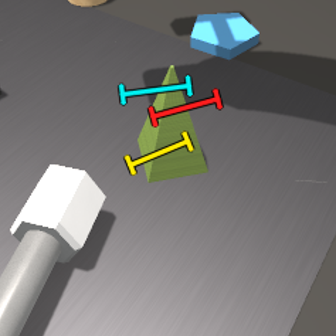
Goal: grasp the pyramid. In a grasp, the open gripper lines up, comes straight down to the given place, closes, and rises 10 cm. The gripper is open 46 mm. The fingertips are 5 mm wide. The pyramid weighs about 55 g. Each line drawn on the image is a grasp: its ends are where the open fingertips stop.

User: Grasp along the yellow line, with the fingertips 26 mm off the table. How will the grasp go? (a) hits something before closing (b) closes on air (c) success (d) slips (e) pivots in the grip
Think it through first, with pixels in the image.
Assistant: Open fingertips: (130, 165) and (187, 141)
Way in: a finger hits the pyramid at (189, 114).
Answer: a
